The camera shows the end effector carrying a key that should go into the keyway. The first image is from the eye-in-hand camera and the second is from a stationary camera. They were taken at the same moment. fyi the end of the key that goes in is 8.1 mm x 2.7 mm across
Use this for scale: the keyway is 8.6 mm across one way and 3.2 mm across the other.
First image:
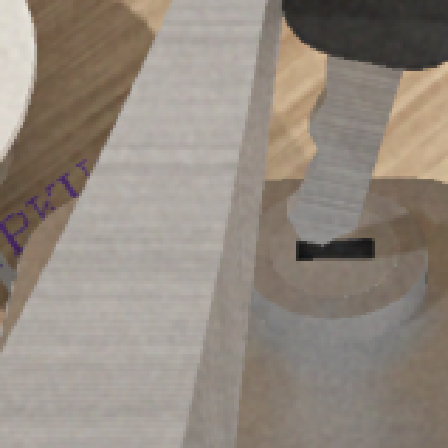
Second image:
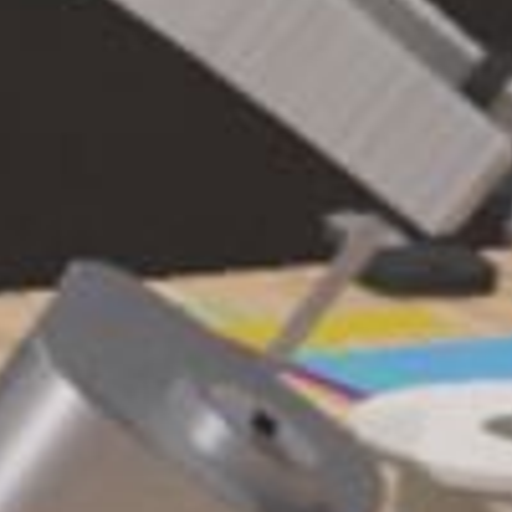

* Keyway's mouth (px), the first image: (335, 249)
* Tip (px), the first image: (312, 233)
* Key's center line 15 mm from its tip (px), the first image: (345, 121)
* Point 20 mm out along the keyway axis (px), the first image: (332, 99)
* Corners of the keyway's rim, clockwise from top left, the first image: (296, 240), (373, 238), (374, 259), (295, 260)
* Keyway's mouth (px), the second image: (264, 424)
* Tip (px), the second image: (270, 364)
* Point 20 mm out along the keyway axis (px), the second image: (374, 277)
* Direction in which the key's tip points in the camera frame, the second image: [-0.50, 0.68, 0.54]
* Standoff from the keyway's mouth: 5 mm
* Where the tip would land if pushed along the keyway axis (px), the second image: (242, 401)
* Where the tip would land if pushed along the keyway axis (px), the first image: (313, 271)

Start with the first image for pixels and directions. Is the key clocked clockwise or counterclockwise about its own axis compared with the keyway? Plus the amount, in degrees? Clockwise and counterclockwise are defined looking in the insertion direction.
Clockwise, 2 degrees

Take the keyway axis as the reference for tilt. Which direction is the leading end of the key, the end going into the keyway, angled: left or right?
left

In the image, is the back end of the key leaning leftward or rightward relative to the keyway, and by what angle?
Rightward, 14°

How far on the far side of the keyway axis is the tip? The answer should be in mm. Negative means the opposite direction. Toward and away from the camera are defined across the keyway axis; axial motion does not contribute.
-3

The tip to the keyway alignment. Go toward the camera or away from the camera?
Away

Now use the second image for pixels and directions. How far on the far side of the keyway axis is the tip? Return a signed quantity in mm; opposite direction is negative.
+2

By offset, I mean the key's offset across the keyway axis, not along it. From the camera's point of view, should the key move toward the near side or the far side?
Toward the near side.
